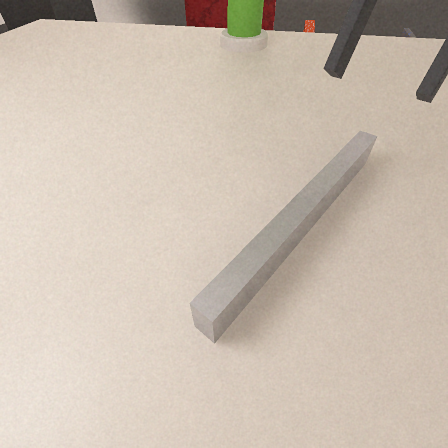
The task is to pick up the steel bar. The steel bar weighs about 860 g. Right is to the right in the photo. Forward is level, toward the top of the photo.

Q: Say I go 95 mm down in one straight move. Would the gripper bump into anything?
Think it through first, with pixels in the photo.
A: Path of the gripper's tip: [374, 85] to [333, 197]
Height above the table: 94 mm to 0 mm
After 90 mm, a finger hits the table at [311, 180].
Answer: Yes
